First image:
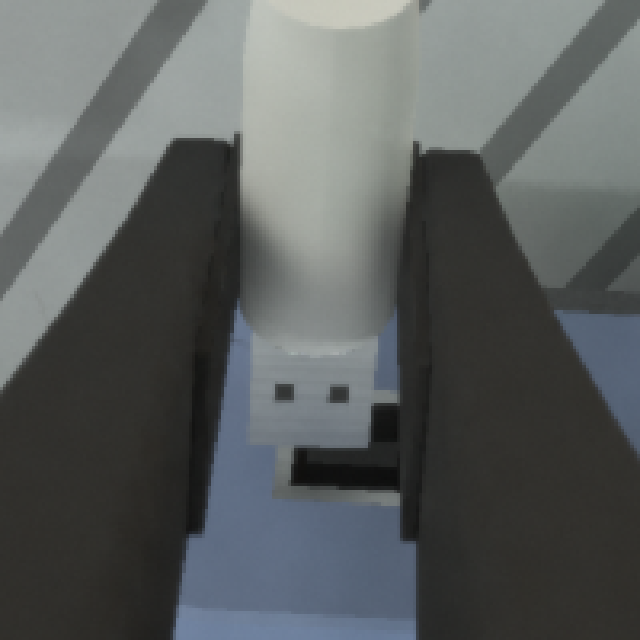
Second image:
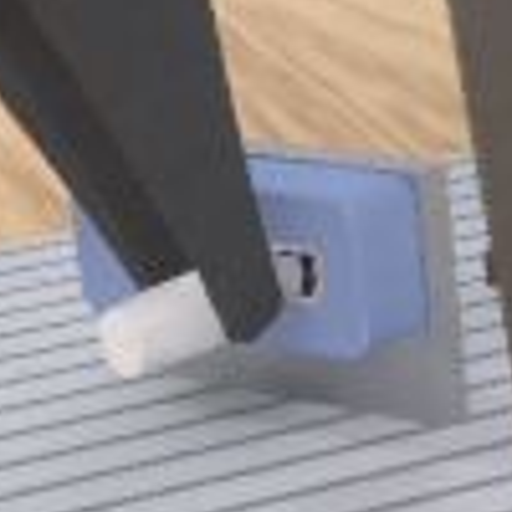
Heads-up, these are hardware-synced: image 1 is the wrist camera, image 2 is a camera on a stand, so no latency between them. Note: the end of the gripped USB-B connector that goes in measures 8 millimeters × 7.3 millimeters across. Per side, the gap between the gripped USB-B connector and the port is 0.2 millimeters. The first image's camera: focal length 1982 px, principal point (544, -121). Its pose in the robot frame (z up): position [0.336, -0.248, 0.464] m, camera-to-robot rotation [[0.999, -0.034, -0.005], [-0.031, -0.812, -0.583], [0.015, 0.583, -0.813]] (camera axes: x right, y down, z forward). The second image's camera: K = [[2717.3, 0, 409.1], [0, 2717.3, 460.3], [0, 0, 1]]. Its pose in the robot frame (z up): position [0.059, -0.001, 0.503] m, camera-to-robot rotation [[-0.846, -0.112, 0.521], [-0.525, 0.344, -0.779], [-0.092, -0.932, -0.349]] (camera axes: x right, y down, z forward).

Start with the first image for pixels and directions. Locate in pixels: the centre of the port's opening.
(353, 445)

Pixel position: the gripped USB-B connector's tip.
(310, 405)

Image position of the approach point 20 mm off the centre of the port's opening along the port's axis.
(369, 248)

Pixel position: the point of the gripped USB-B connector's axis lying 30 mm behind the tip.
(331, 78)

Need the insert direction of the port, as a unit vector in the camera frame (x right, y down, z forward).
[-0.11, 0.81, 0.58]

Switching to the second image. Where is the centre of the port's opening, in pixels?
(298, 274)

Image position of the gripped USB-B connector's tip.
(285, 276)

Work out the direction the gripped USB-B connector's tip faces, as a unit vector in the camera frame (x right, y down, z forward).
[0.64, -0.32, 0.70]

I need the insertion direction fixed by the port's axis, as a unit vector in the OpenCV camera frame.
[0.64, -0.33, 0.70]

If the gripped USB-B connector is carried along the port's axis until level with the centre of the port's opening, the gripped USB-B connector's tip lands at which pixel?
(310, 265)

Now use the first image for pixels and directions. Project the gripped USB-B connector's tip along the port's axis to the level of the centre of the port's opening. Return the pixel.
(307, 463)

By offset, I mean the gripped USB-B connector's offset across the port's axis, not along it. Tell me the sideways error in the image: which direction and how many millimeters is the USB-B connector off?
Left, 3.2 mm

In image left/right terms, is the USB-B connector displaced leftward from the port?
Yes

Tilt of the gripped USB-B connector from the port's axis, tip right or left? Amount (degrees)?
0°

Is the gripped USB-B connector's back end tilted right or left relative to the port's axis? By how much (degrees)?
0°

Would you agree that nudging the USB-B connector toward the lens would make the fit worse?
Yes

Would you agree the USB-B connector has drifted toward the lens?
Yes

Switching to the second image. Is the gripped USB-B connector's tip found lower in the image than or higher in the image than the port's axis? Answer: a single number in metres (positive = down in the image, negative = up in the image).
-0.0005

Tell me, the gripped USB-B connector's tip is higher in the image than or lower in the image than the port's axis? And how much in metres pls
higher, 0.0005 m

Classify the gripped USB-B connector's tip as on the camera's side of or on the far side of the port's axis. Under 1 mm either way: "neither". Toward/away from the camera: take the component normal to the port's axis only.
camera's side

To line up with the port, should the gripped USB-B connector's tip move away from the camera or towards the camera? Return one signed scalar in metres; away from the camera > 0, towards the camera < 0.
0.0036
